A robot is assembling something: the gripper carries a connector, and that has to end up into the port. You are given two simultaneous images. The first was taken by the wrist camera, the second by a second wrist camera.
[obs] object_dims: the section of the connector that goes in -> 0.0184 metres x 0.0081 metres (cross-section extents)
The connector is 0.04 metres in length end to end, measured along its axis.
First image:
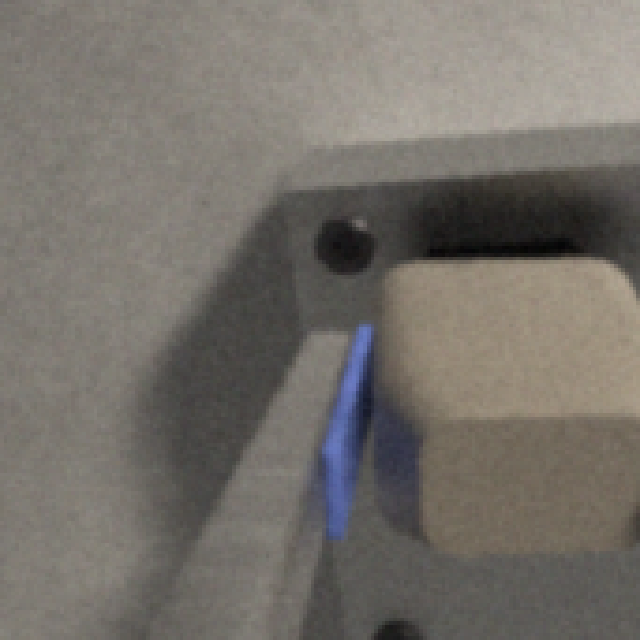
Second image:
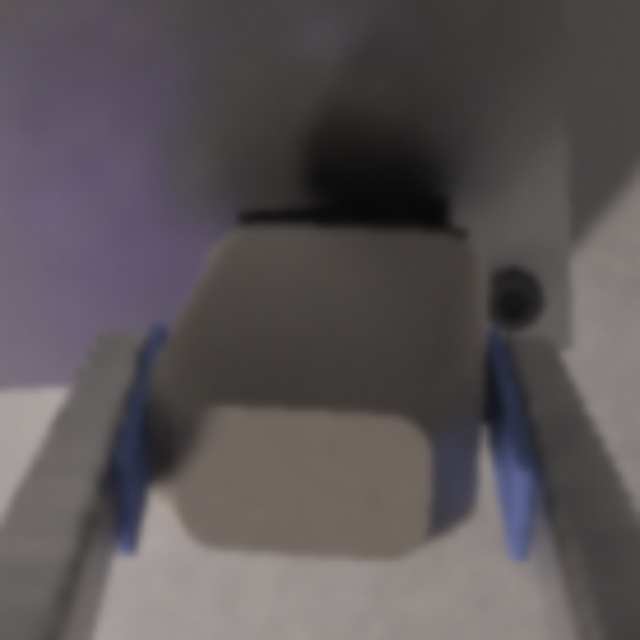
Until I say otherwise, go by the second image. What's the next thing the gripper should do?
Tilt the connector's back end 6° to the right, pivoting on its leading end. Twist it 5° anticlockwise, as seen from its back end. Shift the connector 0.9 mm to the left. Then slide it straight in.
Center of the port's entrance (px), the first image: (502, 285)
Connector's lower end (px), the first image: (492, 300)
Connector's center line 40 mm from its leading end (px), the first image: (540, 485)
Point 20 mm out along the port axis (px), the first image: (498, 362)
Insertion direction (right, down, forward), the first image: [0.05, -0.38, 0.92]
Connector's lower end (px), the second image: (358, 267)
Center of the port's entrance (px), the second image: (347, 250)
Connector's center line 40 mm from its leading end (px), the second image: (301, 484)
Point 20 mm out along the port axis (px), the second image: (350, 334)
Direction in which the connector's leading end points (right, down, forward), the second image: [0.15, -0.41, 0.90]
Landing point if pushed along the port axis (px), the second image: (357, 251)
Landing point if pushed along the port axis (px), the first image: (493, 284)
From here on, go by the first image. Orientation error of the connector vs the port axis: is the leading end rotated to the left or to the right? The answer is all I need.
Left
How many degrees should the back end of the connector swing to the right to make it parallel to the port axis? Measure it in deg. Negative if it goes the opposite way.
-6
